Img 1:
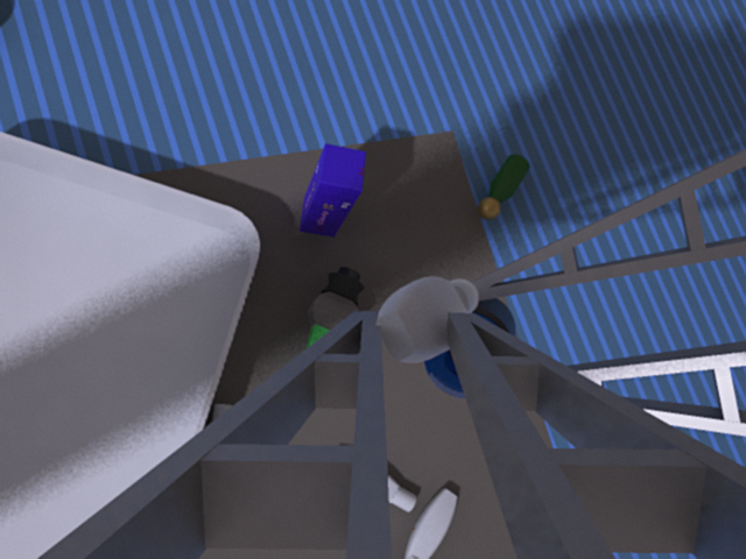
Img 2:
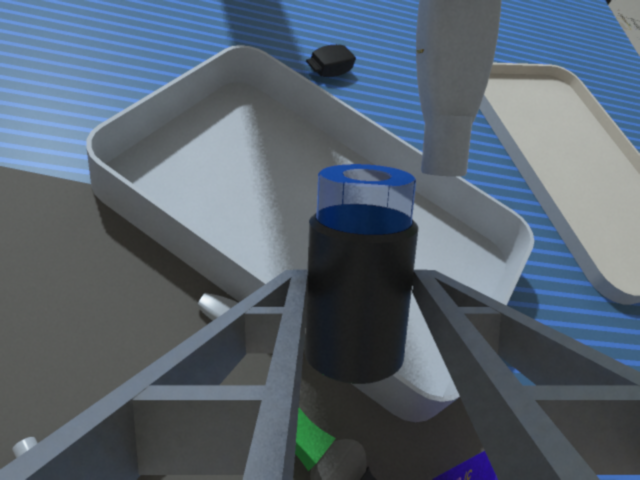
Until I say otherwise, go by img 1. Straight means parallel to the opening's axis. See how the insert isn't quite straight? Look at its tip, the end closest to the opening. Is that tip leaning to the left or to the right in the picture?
Right
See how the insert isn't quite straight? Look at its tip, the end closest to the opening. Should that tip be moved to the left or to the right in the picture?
Left
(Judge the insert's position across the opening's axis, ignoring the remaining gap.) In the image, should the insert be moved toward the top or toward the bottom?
Bottom
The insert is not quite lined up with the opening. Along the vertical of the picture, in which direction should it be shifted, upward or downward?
Downward
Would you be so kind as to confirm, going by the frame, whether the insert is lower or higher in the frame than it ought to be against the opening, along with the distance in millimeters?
Higher, 15 mm
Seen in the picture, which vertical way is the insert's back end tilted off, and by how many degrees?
Down, 2°
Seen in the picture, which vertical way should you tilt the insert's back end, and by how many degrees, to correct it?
Up, 2°
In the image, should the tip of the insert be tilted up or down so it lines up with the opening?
down
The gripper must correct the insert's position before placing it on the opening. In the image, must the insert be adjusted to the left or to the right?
To the right
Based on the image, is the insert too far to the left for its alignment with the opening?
Yes
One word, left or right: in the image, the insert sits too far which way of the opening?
left
